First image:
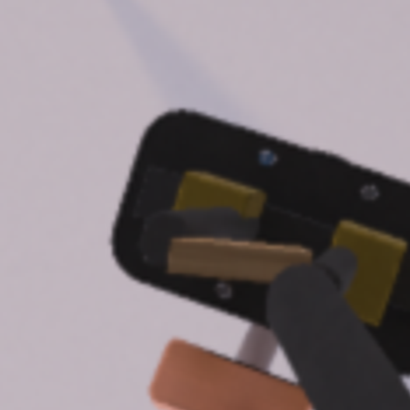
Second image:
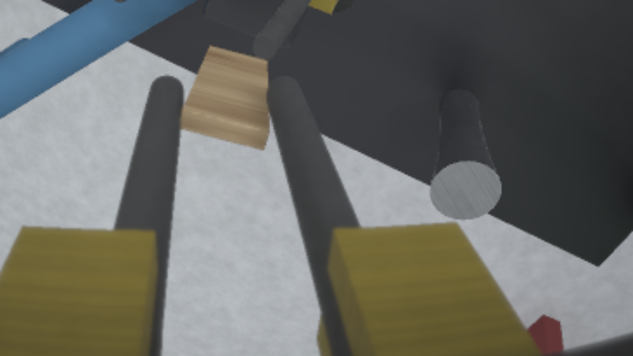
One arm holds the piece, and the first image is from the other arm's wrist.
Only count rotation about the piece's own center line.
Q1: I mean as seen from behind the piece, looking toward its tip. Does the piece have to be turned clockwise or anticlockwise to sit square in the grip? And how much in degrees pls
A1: 13 degrees anticlockwise
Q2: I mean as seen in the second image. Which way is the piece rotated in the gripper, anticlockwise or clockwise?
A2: Clockwise
